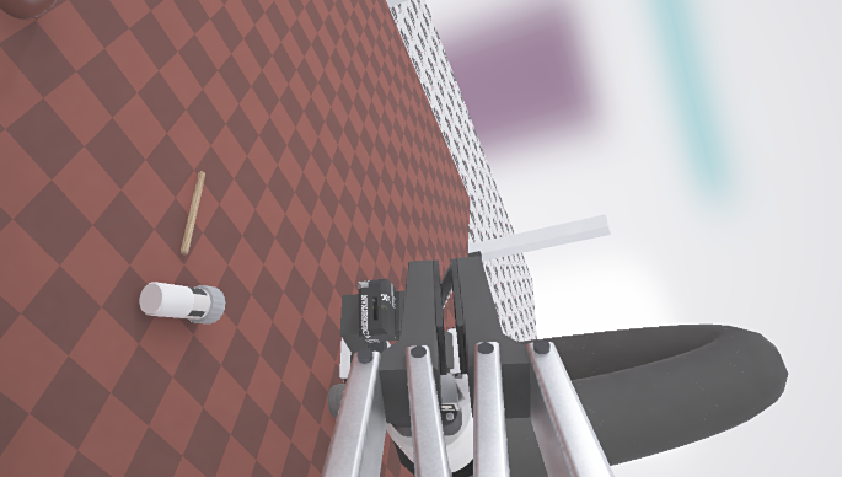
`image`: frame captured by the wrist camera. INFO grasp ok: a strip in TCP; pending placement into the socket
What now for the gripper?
Tilt the strip's rear end 10° to the left and 3° toward the top of the picture, pivoting on its tip. Roll it 31° anticlockwise, as seen from its rear end. Move the strip 31 mm to the left and 2 mm toward the bottom of the picture. Then slide it straight in.
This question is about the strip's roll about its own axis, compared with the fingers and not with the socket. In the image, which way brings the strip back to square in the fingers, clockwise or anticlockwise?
anticlockwise
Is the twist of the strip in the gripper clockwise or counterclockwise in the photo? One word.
clockwise
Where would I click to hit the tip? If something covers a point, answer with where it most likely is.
(447, 299)
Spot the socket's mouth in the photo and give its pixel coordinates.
(375, 308)
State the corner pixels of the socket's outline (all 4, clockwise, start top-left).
(372, 297), (377, 297), (377, 319), (373, 320)
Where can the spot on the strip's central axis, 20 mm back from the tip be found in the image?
(446, 288)
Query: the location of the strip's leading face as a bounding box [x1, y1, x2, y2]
[441, 289, 452, 309]
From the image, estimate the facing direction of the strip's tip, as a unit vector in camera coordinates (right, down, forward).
[0.12, 0.34, 0.93]
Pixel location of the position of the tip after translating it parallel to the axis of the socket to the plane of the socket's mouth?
(447, 299)
